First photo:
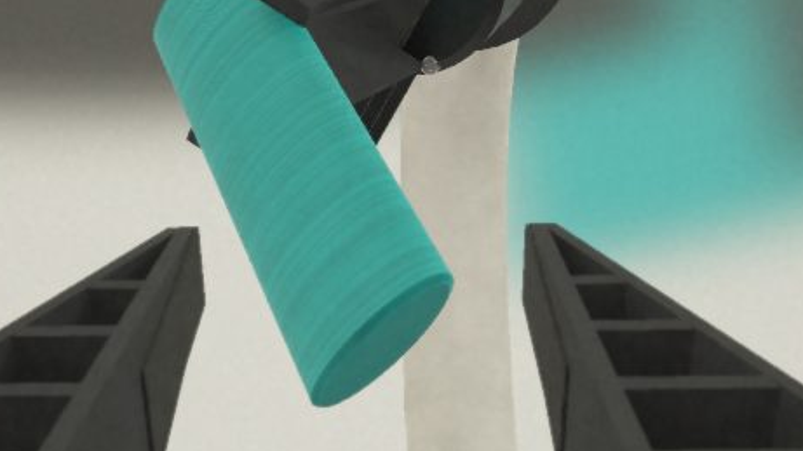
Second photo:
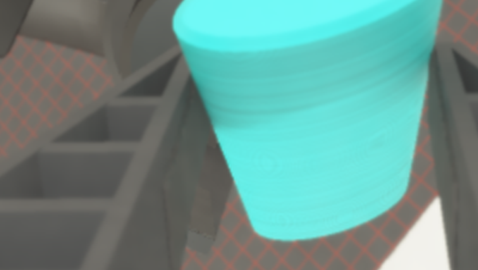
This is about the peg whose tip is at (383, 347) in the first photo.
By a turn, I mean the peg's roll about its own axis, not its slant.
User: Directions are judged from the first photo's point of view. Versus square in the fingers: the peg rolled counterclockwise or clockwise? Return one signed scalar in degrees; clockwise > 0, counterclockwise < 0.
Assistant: 16
